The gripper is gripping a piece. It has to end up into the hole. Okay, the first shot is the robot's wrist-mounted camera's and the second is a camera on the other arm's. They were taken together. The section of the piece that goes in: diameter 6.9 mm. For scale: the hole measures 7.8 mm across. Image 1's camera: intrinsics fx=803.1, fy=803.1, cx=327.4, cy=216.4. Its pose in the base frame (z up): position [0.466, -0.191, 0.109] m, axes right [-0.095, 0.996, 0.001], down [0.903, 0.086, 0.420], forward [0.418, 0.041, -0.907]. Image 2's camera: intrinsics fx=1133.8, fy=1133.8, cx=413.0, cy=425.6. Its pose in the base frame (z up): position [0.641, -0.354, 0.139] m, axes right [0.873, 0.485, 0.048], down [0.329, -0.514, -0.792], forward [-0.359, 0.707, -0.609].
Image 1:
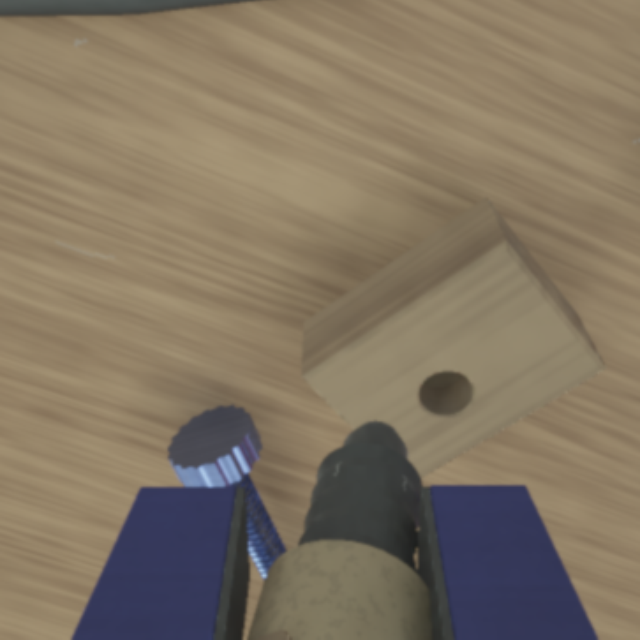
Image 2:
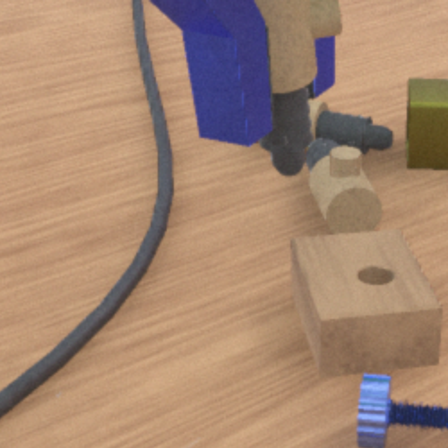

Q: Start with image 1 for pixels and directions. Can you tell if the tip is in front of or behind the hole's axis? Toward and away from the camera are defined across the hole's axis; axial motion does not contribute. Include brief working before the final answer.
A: Image 1: tip at x=377, y=438, hole at x=446, y=394
Image 2: tip at x=289, y=169, hole at x=375, y=275
Let g be the gap along the axis, d the offset away from image 1's camera, and s the offset to the right in image 1
s ≈ -9.1 mm
In image 1 it looks 3.1 mm out along the axis: 0.62 g + 0.79 d + 0.05 s = 3.1
In image 2 it looks 20.1 mm out along the axis: 0.87 g - 0.12 d + 0.48 s = 20.1
Solving: g = 25.9 mm, d = -15.9 mm
Final answer: In front
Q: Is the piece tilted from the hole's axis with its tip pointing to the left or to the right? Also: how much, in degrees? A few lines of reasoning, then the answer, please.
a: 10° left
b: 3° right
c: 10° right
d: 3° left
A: Tip at x=377, y=438
20 mm back along its center line: x=349, y=595
If it were straight, that would be at x=391, y=598
The difference has a component of 40.7 px to the left
At about 11.88 px/mm, that's 40.7 / 11.88 = 3.4 mm
Its tail end leans asin(3.4 / 20) = 10° that way, so its tip points to the right
Final answer: c
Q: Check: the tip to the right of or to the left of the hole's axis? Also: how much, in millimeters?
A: Left, 9.1 mm
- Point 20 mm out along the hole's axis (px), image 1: x=468, y=497
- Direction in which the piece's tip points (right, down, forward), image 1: [0.17, -0.41, 0.89]
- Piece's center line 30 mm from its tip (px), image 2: x=272, y=27
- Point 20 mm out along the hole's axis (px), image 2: x=378, y=190
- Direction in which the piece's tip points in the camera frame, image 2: [0.02, 0.69, 0.73]
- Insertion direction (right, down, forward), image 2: [-0.05, 0.79, 0.61]
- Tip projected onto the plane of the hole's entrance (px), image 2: x=292, y=283
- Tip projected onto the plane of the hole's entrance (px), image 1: x=366, y=310
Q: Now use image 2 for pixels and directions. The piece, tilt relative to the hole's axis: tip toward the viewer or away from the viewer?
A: Away
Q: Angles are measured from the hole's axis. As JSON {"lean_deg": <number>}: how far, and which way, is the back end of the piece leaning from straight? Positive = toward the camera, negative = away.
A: {"lean_deg": 9}
